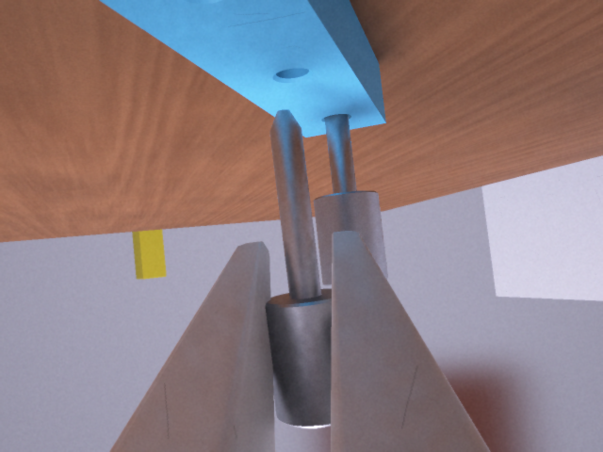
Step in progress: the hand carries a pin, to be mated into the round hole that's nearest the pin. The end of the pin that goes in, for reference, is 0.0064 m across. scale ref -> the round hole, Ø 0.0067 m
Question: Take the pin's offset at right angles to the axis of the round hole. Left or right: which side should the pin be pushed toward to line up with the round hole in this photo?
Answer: right
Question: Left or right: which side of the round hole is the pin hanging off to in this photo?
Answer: left
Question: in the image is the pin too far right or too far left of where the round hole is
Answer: too far left
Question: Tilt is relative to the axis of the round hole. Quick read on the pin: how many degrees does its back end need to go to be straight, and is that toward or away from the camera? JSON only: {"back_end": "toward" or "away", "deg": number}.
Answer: {"back_end": "toward", "deg": 4.6}
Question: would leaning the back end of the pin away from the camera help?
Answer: no
